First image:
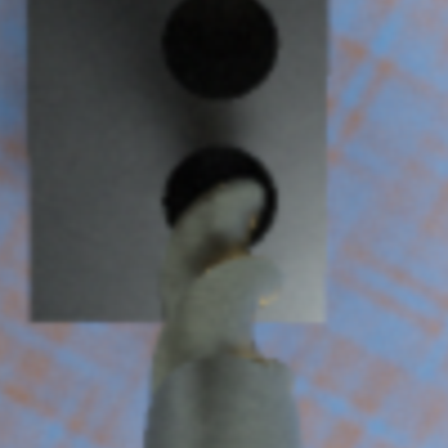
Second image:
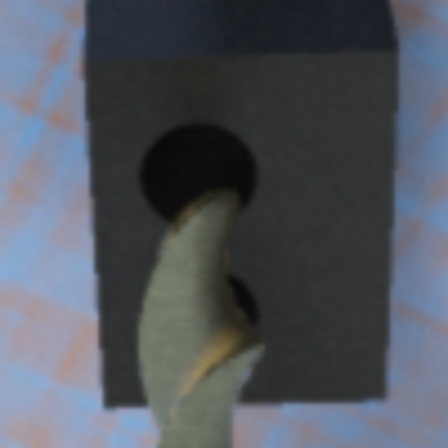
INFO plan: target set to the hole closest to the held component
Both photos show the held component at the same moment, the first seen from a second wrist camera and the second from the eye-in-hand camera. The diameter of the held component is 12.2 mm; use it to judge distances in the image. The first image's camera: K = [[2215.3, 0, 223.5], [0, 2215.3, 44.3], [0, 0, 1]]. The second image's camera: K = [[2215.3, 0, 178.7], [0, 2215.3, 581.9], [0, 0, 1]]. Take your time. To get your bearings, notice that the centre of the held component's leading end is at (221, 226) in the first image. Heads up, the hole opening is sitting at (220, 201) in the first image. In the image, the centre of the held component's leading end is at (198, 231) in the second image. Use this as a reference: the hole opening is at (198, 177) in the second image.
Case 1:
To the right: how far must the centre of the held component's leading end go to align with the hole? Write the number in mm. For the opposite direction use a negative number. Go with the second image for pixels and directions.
0
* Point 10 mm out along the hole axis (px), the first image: (219, 224)
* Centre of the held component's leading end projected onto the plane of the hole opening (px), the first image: (221, 200)
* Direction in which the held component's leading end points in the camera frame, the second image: [-0.01, -0.63, 0.78]
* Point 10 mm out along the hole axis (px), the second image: (200, 223)
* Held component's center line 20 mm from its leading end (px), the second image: (201, 336)
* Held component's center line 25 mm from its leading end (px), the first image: (222, 292)

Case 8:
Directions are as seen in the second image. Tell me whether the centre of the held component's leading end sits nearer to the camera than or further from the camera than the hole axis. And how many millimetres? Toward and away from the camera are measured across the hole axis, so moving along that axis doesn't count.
0 mm
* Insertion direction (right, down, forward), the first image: [0.00, -0.17, 0.98]
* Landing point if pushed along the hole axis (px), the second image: (197, 178)
